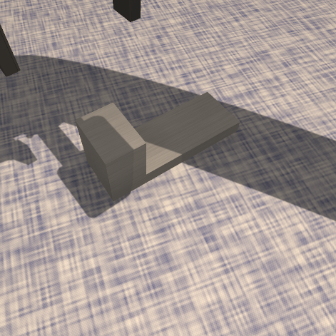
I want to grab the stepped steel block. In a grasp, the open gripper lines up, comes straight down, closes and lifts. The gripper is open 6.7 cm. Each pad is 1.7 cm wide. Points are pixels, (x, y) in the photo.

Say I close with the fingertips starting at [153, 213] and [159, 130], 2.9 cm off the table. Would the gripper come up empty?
Yes.
